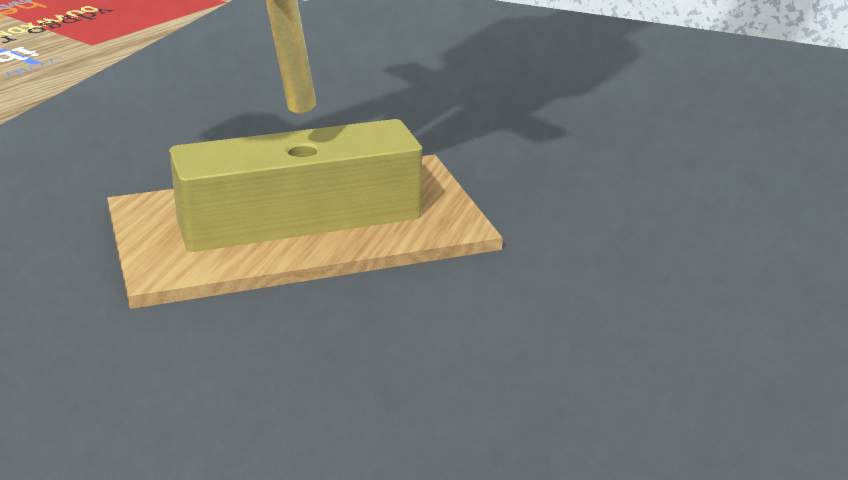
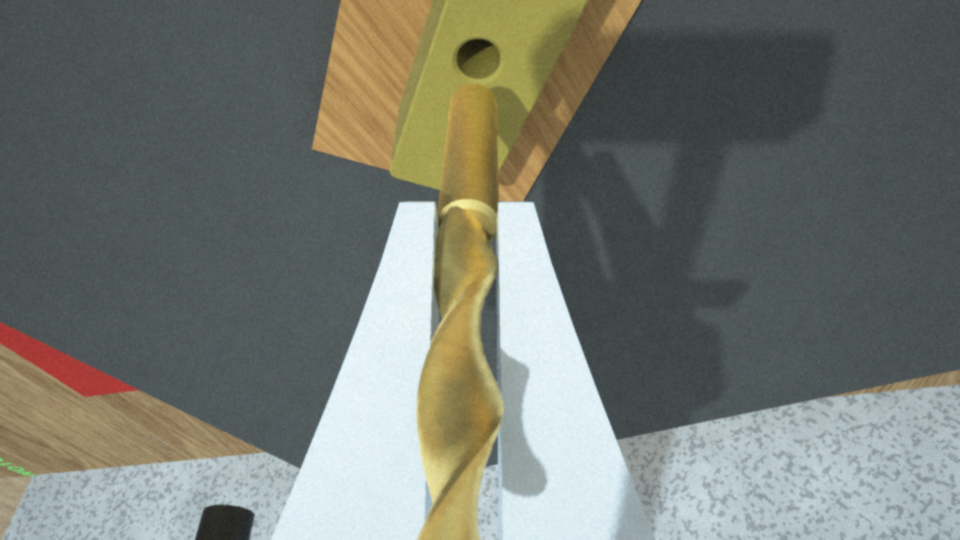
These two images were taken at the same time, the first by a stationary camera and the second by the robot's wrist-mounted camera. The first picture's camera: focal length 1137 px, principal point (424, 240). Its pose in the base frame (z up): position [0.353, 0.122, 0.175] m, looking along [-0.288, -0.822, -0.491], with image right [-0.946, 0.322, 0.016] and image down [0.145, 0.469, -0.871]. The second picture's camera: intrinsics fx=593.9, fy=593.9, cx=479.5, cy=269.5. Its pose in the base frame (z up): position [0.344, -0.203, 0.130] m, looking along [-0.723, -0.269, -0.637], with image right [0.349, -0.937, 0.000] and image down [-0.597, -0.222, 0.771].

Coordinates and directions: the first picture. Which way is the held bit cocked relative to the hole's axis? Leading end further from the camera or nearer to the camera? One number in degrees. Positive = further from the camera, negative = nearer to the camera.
6
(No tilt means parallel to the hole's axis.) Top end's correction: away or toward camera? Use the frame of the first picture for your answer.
away
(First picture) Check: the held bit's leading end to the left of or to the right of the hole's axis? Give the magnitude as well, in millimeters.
right, 0.6 mm
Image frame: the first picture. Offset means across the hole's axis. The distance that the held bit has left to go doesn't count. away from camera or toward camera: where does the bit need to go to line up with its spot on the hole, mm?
away from camera, 0.8 mm
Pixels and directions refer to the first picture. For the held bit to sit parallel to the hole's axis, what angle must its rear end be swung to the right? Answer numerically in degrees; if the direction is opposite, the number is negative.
8
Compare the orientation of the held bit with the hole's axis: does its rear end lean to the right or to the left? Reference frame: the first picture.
left
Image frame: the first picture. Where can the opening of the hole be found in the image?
(302, 149)
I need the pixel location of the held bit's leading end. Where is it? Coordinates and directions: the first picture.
(302, 107)
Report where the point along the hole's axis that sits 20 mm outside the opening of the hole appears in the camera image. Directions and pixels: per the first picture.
(300, 95)
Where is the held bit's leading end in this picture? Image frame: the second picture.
(473, 103)
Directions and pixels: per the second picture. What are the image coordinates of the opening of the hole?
(478, 61)
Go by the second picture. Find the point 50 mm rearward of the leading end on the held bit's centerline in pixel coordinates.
(466, 257)
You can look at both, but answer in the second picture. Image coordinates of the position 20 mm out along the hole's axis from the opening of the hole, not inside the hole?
(478, 115)
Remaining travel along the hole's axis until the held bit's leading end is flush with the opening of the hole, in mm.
15.9 mm
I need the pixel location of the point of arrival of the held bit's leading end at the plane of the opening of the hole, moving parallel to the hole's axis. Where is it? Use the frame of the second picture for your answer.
(473, 61)
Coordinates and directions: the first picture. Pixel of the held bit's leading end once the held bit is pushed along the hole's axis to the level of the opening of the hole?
(304, 150)
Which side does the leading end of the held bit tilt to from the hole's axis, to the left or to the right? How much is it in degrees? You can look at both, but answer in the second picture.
right, 1 deg
